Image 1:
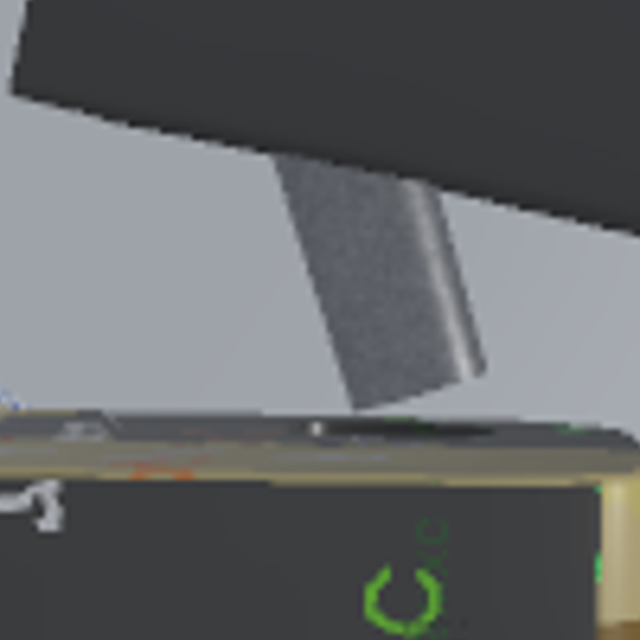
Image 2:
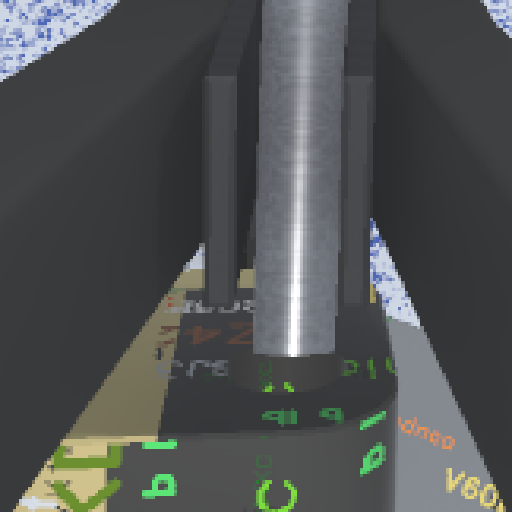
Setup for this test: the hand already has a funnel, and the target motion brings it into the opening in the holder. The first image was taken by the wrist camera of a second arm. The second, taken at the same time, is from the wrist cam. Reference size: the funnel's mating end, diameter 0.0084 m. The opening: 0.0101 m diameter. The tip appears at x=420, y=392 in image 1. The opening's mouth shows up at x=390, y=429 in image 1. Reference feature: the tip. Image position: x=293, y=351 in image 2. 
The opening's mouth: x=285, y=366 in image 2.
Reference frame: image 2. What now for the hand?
Swing the funnel's back end 18° toward the camera, pivoting on its tip. Move the funnel 0.6 mm left and 1.4 mm away from the camera. Then push it straight in.
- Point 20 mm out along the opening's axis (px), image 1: x=401, y=6
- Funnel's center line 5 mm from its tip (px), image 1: x=390, y=291
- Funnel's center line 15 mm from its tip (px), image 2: x=300, y=163
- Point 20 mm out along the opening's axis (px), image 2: x=291, y=126
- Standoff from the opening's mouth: 1.8 mm
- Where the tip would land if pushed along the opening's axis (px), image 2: x=292, y=373
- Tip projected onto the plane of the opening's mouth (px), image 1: x=419, y=429
